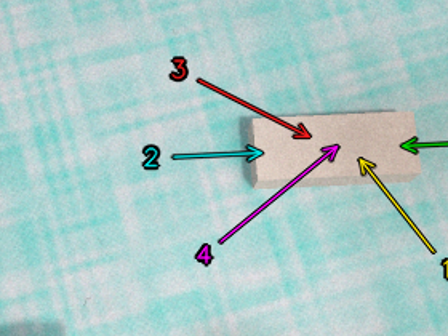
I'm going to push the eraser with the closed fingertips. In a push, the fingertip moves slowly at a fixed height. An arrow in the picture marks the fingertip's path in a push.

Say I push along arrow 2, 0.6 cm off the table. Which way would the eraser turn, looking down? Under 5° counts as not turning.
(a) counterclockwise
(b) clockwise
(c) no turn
c
